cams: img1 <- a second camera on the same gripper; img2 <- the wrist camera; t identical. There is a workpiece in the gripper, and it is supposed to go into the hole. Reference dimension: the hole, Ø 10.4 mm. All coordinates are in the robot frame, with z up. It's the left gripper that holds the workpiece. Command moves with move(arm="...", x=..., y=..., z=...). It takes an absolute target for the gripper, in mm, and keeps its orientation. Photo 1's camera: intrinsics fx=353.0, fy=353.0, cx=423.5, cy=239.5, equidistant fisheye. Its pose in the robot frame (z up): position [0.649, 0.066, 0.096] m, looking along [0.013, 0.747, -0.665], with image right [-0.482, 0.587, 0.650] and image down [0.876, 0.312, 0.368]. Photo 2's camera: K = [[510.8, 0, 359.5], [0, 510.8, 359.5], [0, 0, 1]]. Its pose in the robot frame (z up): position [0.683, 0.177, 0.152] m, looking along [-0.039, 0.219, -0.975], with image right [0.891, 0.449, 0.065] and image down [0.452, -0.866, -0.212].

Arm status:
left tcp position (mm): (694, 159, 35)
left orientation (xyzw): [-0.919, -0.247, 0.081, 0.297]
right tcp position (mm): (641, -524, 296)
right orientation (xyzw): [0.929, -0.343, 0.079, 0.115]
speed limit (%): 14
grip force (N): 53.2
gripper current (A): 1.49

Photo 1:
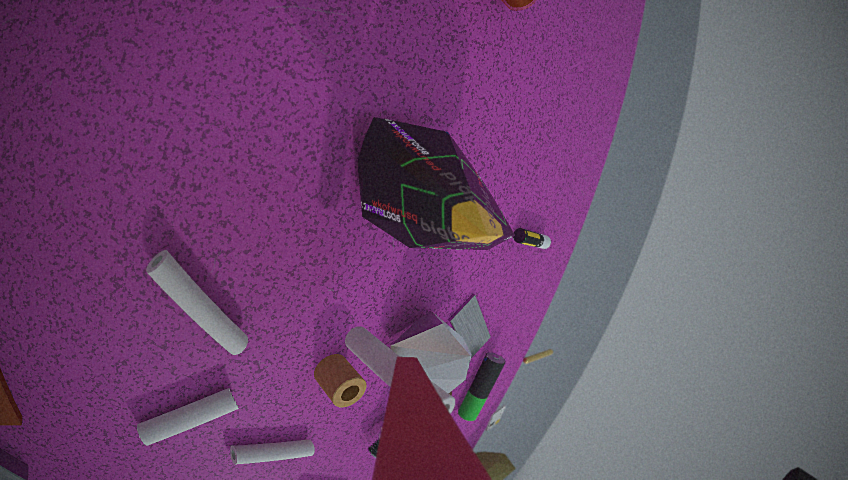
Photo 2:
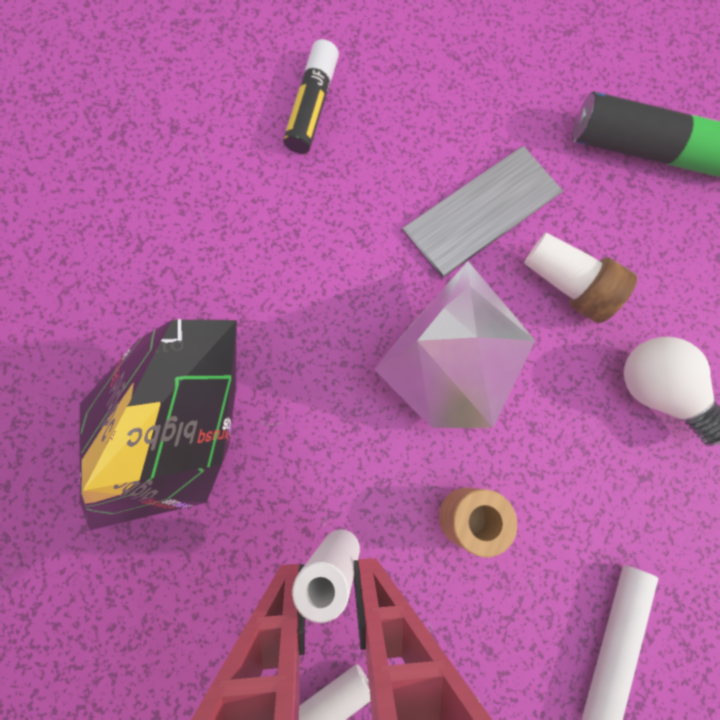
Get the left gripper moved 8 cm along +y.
move(arm="left", x=694, y=239, z=35)
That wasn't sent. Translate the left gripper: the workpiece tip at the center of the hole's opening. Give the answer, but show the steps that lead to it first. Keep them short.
Now at (694, 159, 35)
Move by (36, 25, -10)
x: 694 + 36 = 730
y: 159 + 25 = 184
z: 35 - 10 = 25
Answer: move(arm="left", x=730, y=184, z=25)
